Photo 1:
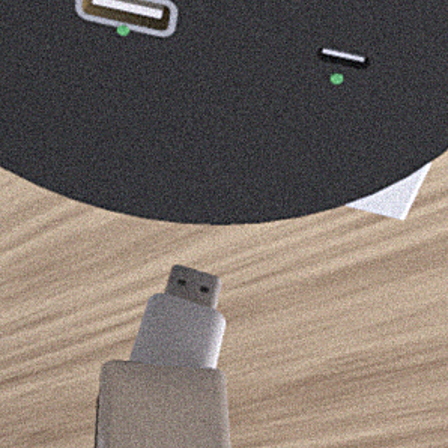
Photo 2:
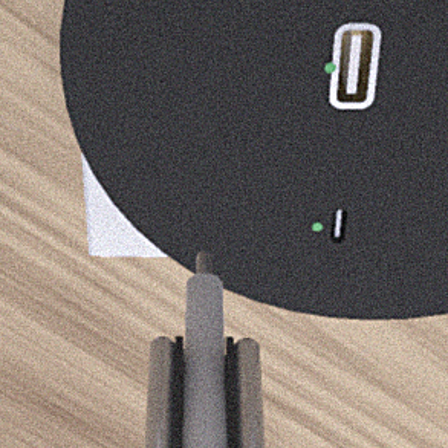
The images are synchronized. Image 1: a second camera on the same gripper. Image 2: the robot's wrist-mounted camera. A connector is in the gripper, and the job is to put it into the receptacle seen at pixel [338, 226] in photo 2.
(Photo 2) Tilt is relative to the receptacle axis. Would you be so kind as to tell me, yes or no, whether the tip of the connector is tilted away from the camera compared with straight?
Yes
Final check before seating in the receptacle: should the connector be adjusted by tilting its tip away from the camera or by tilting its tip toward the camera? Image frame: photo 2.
It should be adjusted by tilting its tip 2.7° toward the camera.
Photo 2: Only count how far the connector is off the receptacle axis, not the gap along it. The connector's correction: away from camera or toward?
Away from the camera.
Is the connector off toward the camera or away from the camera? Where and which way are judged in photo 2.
toward the camera
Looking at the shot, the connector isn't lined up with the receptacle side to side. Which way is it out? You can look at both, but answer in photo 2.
Left
